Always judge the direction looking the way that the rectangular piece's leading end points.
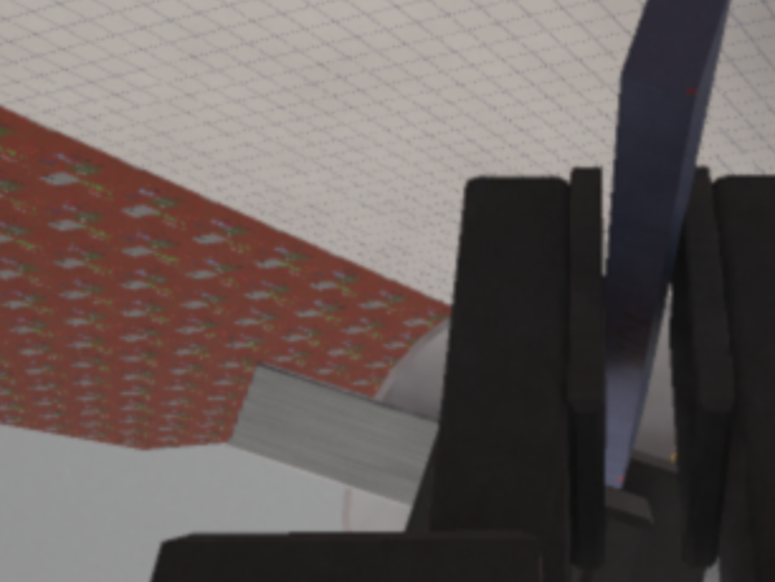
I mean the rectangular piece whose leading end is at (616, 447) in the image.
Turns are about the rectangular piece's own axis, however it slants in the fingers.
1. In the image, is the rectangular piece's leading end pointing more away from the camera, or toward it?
Away

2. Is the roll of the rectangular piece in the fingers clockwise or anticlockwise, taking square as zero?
Clockwise

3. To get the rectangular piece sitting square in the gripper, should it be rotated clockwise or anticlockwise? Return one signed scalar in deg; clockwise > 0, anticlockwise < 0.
-18
